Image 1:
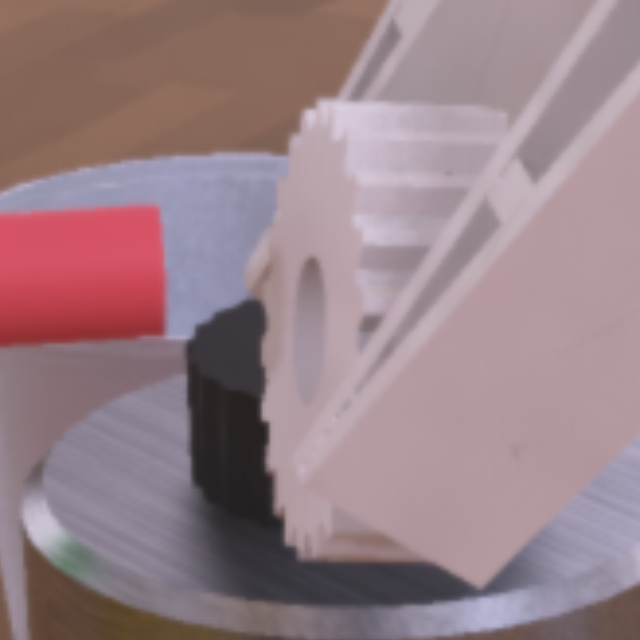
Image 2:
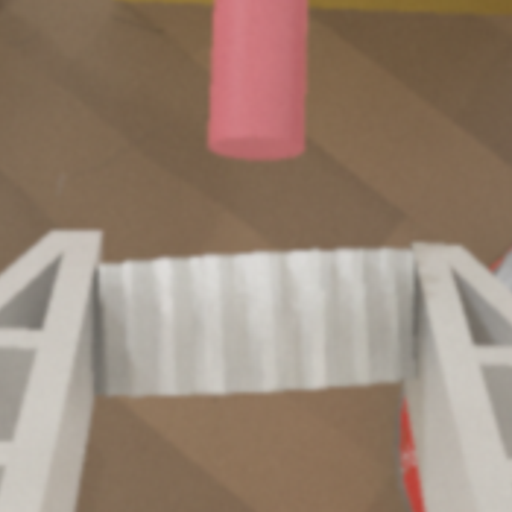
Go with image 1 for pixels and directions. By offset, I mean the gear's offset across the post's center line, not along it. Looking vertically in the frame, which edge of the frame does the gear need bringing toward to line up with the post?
The top edge
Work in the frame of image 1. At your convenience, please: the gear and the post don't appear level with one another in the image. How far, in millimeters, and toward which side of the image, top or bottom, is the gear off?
Toward the bottom, 5 mm
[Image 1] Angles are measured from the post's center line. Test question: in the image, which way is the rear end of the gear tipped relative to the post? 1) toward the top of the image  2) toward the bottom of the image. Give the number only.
2
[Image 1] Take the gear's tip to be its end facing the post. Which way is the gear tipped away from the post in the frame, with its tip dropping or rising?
rising
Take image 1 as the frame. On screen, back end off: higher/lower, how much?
Lower, 5°
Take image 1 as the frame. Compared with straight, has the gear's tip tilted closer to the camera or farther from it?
Closer to the camera.
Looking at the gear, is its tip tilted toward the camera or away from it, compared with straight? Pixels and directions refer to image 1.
toward
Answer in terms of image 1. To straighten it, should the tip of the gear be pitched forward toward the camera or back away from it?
The tip should be pitched back away from the camera.
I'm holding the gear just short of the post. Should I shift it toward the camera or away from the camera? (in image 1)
I should shift it toward the camera.
